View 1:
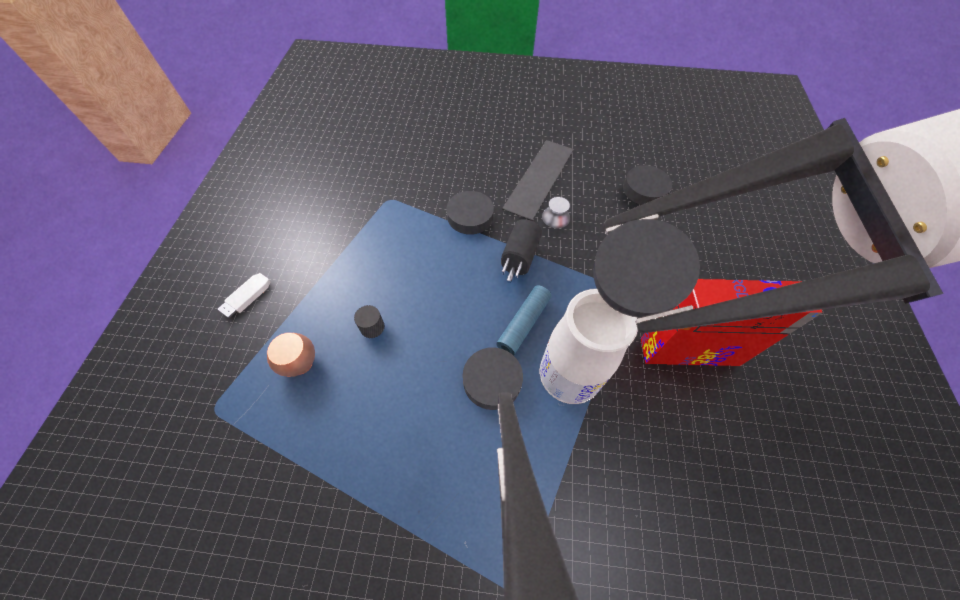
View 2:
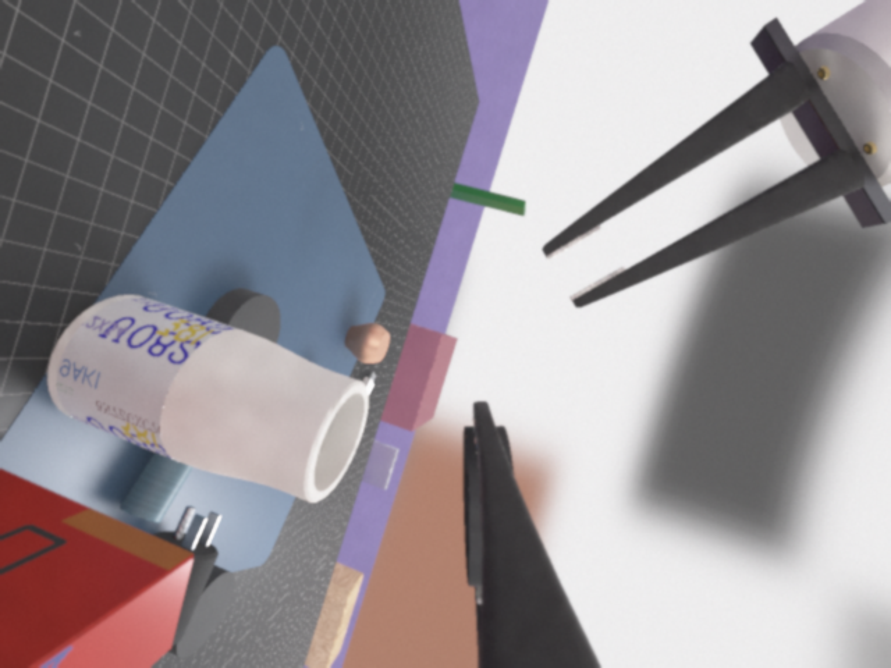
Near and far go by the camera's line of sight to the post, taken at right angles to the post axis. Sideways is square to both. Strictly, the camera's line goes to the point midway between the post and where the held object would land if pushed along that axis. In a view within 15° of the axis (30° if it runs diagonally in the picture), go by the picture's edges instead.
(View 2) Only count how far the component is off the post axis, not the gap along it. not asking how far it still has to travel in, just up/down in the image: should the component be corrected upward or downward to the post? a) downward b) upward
b
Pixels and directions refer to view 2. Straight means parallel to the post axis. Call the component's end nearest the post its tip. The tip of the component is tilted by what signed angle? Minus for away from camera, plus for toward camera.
+5°
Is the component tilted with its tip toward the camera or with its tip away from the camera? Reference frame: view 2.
It's tilted 5° with its tip toward the camera.
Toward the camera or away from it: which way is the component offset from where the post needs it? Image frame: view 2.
Toward
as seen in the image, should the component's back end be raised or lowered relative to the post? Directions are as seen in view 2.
it should be lowered.
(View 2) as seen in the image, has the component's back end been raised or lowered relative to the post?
it's been raised.
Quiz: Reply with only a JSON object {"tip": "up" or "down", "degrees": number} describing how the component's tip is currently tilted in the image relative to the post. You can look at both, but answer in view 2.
{"tip": "down", "degrees": 21}
